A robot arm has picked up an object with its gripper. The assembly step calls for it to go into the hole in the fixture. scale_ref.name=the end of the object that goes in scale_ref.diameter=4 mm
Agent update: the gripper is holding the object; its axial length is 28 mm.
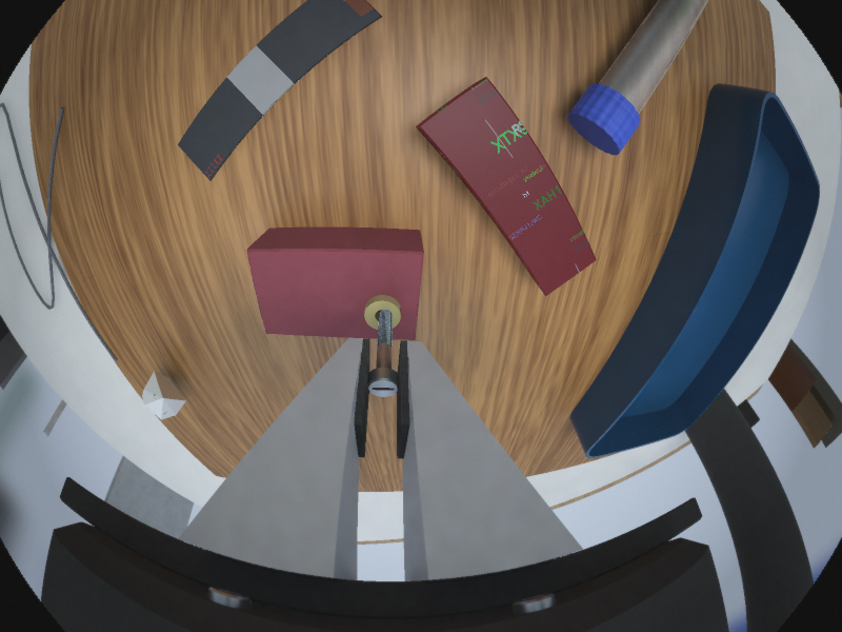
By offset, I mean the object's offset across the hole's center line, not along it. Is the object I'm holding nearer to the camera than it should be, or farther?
It's nearer than it should be.

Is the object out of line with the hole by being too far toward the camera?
Yes

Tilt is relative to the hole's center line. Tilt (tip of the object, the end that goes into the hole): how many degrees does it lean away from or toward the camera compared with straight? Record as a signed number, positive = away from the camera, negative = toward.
-4.2°

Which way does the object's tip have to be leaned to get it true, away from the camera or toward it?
Away

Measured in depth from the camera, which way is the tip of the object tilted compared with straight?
Toward the camera

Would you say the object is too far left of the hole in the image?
No

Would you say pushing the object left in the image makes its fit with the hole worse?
No
